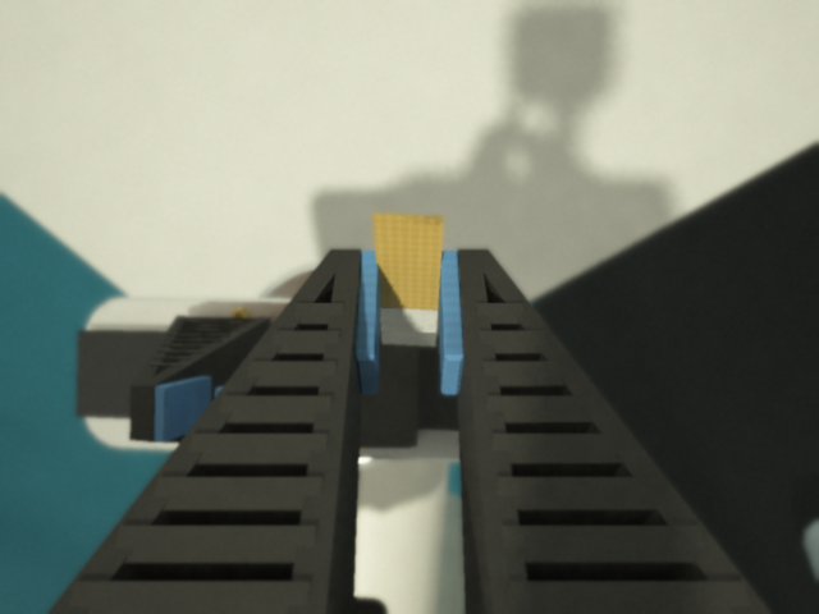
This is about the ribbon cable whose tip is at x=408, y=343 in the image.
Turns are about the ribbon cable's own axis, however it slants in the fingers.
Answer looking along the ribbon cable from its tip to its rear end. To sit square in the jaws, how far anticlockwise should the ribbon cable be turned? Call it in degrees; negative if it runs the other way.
-4
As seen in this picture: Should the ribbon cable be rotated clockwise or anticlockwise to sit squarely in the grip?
anticlockwise
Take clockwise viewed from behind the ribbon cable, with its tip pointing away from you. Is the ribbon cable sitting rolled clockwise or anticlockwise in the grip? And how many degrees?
clockwise, 4 degrees
